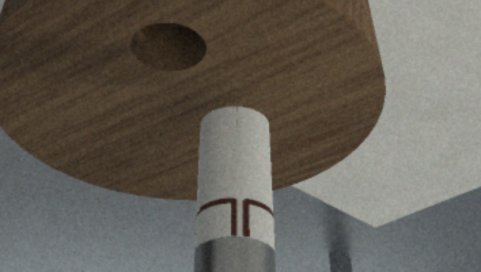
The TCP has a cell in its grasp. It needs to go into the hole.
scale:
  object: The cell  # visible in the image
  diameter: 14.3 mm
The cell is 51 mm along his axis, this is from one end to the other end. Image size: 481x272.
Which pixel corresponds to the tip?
(234, 124)
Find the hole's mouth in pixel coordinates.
(168, 47)
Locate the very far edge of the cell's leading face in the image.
(232, 142)
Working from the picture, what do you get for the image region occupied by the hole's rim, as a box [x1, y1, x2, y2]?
[130, 22, 206, 71]
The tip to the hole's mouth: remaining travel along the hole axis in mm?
12.5 mm
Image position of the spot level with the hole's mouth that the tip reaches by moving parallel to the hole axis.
(234, 75)
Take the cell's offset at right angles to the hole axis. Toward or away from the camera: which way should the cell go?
Toward the camera
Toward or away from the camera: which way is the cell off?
Away from the camera
